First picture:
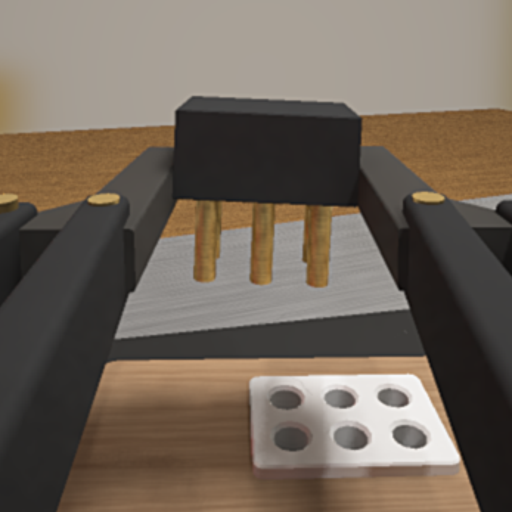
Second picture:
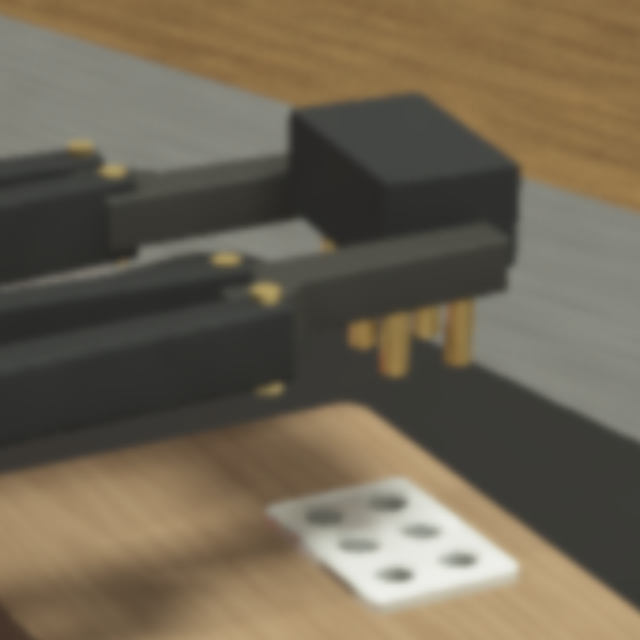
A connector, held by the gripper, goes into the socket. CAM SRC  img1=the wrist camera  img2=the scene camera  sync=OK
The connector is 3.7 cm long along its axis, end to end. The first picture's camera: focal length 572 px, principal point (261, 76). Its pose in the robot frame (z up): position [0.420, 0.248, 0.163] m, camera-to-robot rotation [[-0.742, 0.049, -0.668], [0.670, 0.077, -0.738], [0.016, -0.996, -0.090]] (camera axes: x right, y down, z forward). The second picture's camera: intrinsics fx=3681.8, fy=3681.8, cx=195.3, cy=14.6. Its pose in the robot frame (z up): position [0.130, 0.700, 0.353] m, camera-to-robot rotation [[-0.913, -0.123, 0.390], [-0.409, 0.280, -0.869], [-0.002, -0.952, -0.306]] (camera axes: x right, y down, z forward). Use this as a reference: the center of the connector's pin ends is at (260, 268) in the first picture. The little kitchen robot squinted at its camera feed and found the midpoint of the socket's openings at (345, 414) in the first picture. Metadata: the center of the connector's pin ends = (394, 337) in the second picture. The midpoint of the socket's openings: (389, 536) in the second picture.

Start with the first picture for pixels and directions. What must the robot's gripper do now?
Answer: Twist the connector 3° counterclockwise, as seen from its upper end. Shift the connector 18.9 mm right and 8.0 mm towards the camera. Then slide it straight in.

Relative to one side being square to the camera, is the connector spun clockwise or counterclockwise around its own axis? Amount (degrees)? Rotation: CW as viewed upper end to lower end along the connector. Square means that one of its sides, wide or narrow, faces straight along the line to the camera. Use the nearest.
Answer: 1° counterclockwise

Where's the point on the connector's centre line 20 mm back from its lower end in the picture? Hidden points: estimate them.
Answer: (264, 181)

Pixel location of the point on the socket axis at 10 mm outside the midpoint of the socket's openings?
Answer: (346, 369)

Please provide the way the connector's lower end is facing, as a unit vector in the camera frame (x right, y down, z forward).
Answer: [-0.04, 1.00, 0.07]

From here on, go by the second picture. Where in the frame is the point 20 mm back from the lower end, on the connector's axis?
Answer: (399, 228)

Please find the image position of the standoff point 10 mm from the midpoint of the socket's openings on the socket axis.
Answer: (390, 481)

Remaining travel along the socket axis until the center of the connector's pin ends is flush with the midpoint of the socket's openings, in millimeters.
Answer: 27.4 mm

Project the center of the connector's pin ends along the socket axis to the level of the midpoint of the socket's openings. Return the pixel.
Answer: (391, 483)

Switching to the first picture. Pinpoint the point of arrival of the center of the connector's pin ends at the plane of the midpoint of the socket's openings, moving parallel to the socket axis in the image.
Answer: (259, 384)

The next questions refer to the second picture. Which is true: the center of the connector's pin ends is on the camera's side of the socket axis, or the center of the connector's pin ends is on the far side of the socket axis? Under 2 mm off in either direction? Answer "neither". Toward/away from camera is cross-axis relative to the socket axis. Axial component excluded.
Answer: Far side

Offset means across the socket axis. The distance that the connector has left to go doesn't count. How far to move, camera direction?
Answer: 20.6 mm toward the camera.
